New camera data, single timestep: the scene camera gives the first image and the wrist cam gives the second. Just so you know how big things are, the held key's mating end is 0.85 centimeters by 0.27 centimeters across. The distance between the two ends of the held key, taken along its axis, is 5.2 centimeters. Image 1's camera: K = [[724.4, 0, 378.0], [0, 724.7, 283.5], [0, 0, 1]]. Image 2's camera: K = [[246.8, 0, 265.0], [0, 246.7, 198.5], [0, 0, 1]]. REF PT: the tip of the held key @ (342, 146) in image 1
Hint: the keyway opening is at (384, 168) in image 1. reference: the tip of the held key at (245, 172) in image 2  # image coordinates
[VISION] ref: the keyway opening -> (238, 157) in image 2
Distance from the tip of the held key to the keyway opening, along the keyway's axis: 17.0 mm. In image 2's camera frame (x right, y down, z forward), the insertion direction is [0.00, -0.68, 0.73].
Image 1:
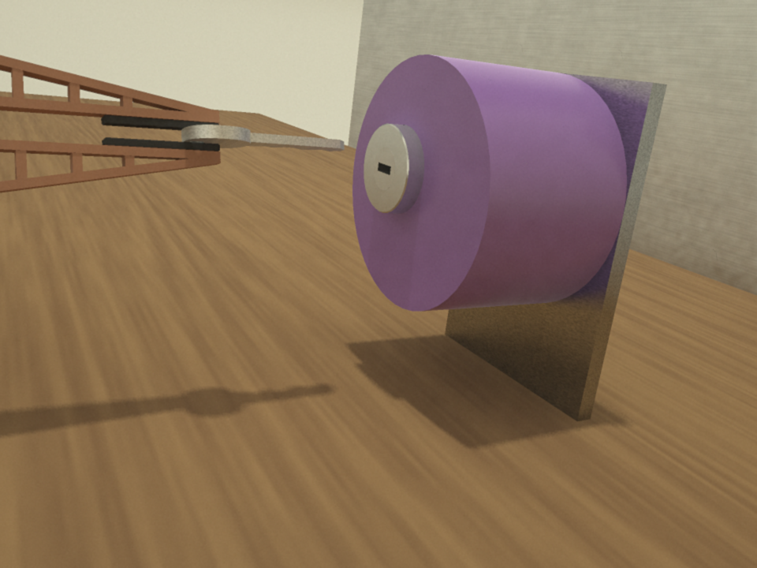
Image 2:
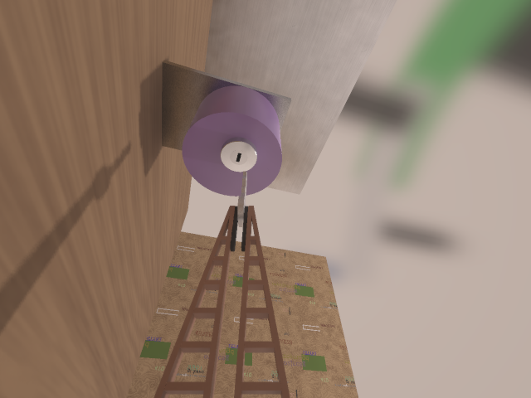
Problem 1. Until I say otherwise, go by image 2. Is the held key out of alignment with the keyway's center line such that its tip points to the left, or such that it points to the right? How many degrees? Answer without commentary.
left, 1°
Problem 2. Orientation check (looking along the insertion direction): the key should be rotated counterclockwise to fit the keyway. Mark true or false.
False
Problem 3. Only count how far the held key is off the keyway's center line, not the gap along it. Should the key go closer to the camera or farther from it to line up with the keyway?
Closer
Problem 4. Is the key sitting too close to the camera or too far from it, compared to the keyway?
Too far
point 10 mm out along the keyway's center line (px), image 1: (358, 167)
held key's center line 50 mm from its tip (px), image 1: (189, 135)
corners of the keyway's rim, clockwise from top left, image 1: (378, 162), (391, 166), (390, 175), (377, 170)
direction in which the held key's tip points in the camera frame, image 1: [0.87, -0.03, 0.50]
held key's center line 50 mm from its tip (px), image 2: (241, 220)
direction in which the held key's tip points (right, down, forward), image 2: [-0.01, -0.69, 0.72]
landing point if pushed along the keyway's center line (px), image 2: (246, 159)
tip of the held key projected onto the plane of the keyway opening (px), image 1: (387, 149)
